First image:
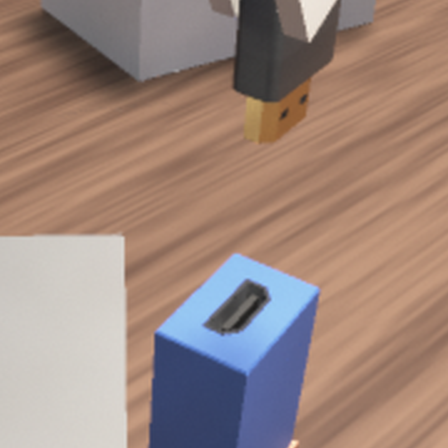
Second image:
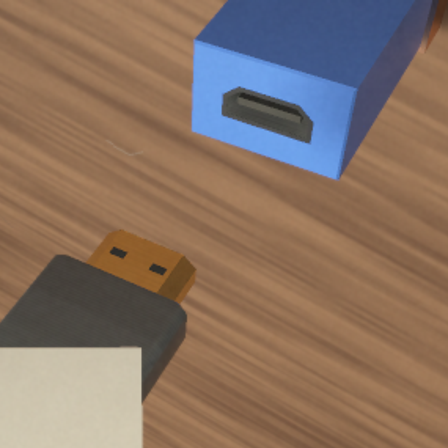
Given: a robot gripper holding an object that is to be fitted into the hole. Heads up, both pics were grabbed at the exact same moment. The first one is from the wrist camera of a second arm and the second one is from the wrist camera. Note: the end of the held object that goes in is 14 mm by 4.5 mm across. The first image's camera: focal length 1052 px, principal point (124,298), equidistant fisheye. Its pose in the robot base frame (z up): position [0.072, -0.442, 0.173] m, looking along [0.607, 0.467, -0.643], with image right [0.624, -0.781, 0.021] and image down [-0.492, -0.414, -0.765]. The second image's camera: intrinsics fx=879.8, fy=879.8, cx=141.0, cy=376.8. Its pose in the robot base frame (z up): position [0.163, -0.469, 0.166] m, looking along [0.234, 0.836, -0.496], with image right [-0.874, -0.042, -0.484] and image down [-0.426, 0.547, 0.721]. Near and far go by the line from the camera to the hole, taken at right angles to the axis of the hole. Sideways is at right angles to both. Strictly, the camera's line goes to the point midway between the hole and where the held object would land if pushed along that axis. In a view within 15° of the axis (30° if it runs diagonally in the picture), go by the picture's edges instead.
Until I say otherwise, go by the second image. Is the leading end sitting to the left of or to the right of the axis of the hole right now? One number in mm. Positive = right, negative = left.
-1.6
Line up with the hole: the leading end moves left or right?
right
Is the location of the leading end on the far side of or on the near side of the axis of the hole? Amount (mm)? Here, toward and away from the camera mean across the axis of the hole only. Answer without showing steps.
near side, 2.1 mm
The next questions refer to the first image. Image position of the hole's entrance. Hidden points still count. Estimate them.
(240,308)
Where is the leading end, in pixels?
(278,125)
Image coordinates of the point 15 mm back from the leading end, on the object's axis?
(288,39)
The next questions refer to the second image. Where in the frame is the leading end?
(152,251)
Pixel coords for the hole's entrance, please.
(266,112)
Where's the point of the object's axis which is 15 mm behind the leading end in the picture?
(98,325)
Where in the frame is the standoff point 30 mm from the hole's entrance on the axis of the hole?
(183,228)
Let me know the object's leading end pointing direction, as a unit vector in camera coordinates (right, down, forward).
[0.48, -0.72, 0.50]
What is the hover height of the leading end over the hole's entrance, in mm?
38.3 mm
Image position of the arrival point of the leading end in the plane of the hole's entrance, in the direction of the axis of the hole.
(265,99)
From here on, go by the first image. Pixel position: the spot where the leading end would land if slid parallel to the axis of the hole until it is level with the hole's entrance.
(254,312)
